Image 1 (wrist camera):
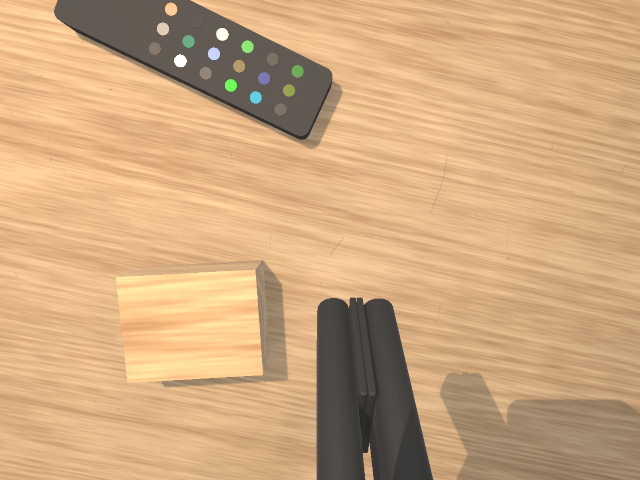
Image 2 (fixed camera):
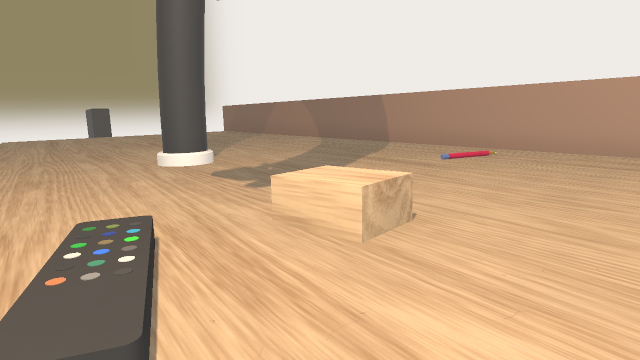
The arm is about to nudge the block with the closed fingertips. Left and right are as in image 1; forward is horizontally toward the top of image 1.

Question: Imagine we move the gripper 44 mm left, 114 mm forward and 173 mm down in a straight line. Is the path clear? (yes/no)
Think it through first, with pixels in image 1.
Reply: Path of the gripper's tip: (353, 326) to (260, 65)
Height above the table: 168 mm to -5 mm
After 181 mm, a finger hits the remote at (265, 98).
Answer: no
